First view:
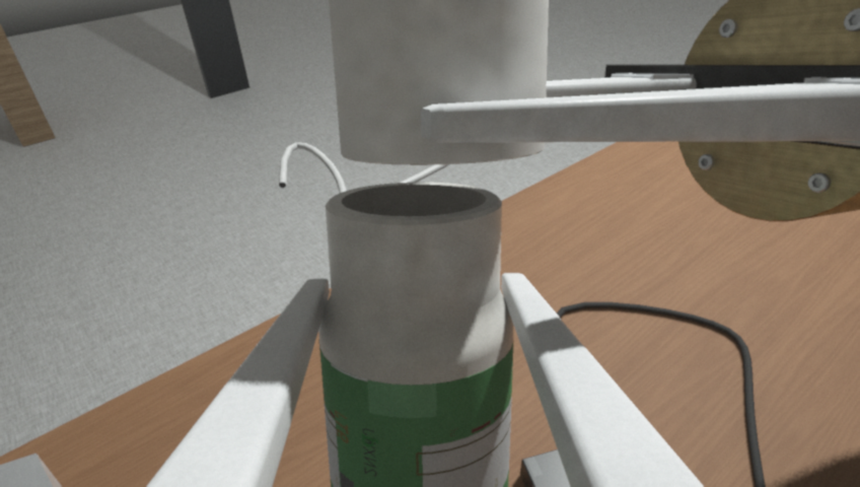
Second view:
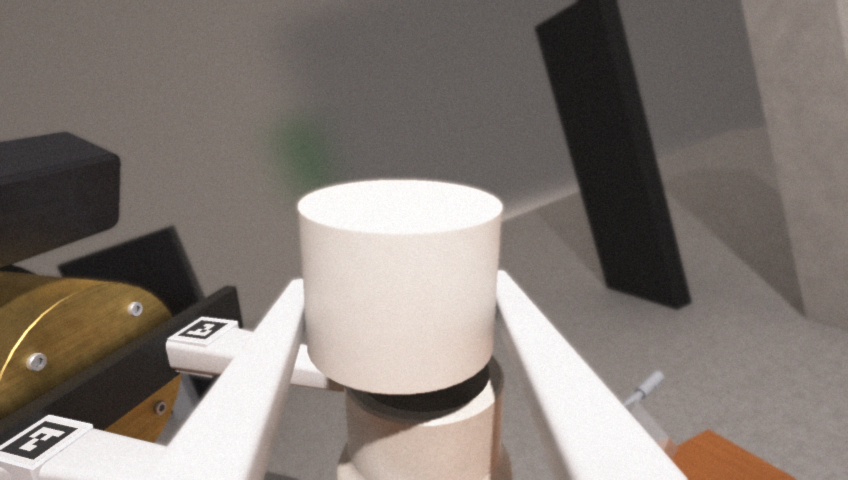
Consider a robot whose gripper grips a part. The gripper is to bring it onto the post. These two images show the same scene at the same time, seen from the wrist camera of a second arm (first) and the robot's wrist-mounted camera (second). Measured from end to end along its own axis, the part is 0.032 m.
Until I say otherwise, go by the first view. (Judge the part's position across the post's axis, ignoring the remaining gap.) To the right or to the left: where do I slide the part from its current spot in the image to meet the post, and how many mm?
To the left, 6.1 mm
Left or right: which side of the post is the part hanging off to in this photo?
right
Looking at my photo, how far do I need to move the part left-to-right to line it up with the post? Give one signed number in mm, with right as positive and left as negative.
-6.1 mm
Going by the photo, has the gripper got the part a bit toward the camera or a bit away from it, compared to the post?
A bit toward the camera, 3.2 mm.
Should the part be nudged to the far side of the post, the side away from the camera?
Yes
